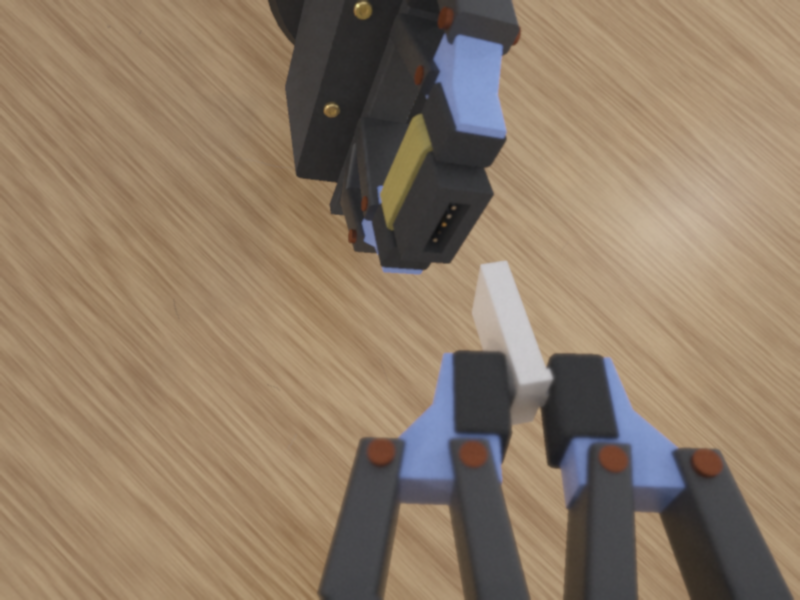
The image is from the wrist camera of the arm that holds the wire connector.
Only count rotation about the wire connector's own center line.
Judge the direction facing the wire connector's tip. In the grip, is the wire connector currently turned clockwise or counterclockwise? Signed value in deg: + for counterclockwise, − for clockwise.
1
